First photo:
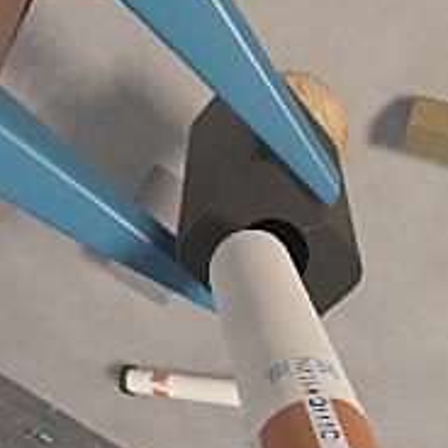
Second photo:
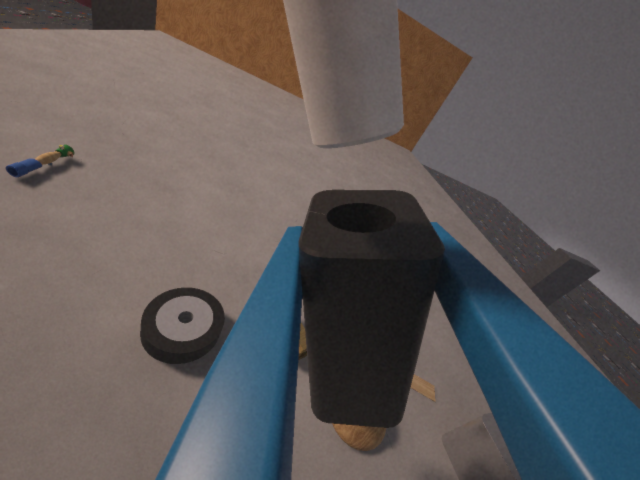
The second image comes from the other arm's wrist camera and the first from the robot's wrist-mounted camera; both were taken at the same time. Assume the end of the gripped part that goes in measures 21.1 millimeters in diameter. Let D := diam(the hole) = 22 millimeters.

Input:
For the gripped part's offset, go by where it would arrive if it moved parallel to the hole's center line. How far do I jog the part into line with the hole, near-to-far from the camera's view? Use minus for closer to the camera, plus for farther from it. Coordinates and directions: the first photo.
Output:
+10.1 mm
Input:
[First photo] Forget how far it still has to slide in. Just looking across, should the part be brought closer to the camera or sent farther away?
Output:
farther away
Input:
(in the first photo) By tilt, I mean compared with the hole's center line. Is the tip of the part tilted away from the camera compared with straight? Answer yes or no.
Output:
yes
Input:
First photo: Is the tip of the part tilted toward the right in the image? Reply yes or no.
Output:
no
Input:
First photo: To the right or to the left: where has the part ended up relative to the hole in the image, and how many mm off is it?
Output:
To the left, 5.9 mm
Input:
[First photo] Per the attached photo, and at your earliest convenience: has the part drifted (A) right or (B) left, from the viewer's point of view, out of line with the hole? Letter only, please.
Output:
B
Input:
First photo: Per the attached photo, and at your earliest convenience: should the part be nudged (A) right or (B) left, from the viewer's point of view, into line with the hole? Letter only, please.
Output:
A
